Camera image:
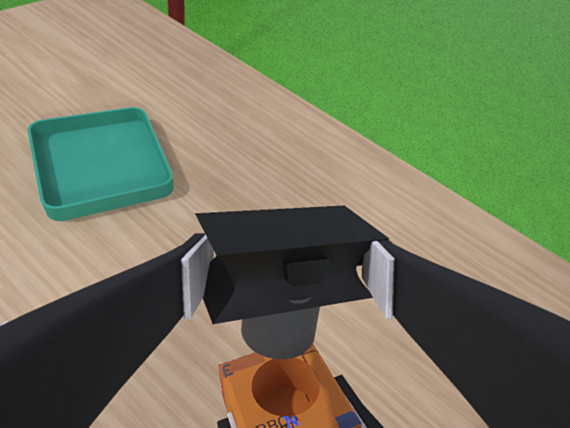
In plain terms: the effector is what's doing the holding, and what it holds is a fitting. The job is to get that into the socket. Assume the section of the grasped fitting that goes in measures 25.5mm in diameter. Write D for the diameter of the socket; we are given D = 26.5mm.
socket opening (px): (285, 384)
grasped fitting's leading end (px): (277, 334)
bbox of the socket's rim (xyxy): [251, 356, 319, 416]
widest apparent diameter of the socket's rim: 68 px
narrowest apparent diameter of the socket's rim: 59 px
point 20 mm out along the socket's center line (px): (285, 348)
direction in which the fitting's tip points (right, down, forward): [-0.11, 0.92, 0.38]
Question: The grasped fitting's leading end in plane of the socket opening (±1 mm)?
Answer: no
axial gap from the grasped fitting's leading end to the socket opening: 29 mm
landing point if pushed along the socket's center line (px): (278, 388)
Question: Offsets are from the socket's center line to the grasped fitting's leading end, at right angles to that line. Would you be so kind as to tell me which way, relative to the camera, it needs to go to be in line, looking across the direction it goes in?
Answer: Away from the camera
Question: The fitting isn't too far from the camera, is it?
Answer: No, it isn't.
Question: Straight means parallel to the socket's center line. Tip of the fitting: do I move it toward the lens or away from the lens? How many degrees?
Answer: Away from the lens, 8°
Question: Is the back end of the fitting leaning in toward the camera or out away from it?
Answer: away
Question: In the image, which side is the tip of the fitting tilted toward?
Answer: Left
